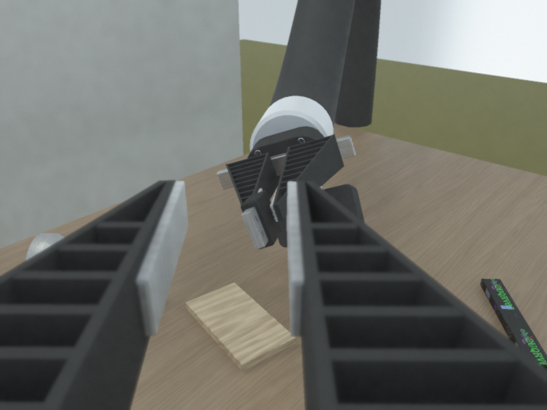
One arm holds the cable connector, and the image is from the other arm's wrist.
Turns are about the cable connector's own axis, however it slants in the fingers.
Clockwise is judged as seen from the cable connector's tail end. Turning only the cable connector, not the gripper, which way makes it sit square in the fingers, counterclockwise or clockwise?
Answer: Counterclockwise
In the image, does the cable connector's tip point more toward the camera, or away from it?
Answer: Toward
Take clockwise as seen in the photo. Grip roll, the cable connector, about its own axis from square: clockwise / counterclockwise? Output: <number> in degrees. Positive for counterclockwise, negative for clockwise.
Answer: +4
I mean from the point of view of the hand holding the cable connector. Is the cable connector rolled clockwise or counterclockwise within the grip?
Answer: Clockwise
